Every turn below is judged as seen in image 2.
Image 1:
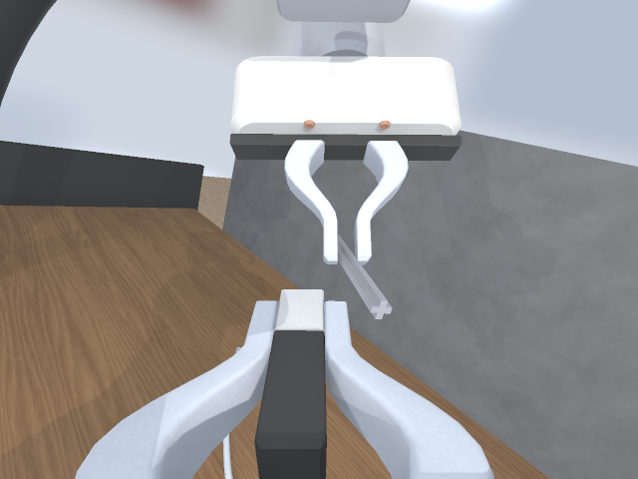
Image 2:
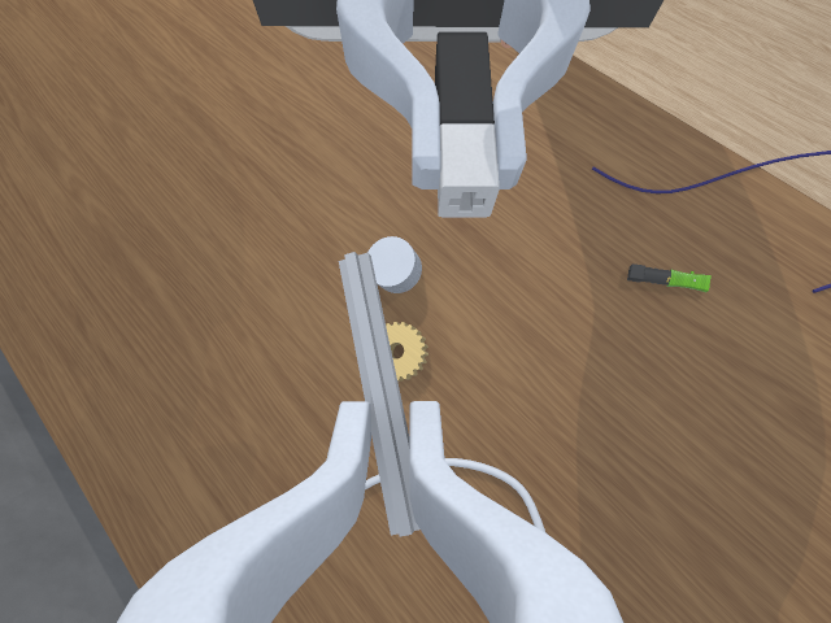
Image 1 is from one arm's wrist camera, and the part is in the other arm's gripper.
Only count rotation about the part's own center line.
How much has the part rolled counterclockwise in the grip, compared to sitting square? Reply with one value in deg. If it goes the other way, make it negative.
+12
